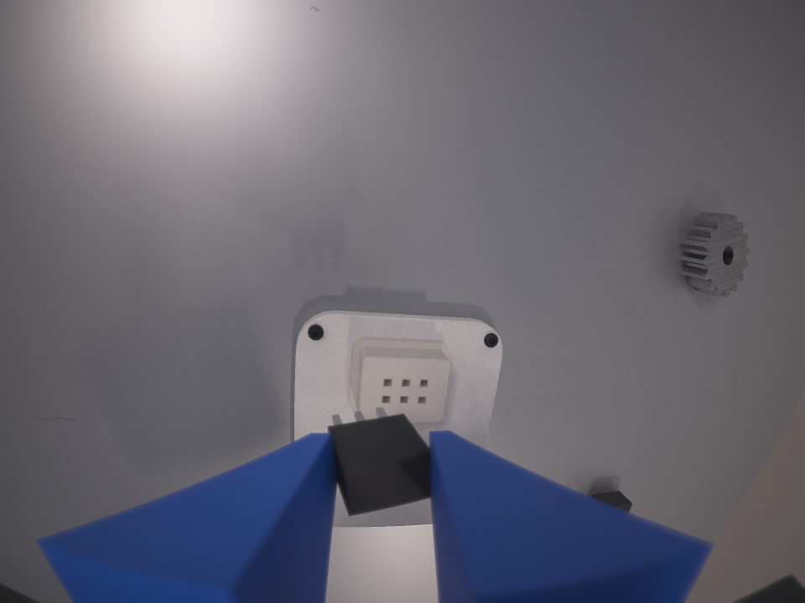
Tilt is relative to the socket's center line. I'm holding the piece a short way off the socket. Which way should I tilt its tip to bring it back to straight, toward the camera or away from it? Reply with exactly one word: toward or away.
away
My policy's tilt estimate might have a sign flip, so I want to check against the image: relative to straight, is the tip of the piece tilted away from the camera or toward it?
The tip is tilted toward the camera.
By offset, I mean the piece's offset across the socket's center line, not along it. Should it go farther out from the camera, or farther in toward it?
Farther out from the camera, 6 mm.
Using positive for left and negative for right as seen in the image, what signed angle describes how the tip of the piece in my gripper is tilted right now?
7°
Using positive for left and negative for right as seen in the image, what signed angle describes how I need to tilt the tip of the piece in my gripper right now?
-7°
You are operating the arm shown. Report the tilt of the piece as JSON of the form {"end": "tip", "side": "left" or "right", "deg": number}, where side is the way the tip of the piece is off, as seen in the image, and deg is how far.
{"end": "tip", "side": "left", "deg": 7}
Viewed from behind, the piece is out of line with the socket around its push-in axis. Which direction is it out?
Counterclockwise
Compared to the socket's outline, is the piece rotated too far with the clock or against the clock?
against
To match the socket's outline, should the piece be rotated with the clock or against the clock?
with
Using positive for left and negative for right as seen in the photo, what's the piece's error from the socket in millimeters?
+14 mm
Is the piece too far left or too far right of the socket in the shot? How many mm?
Left, 14 mm
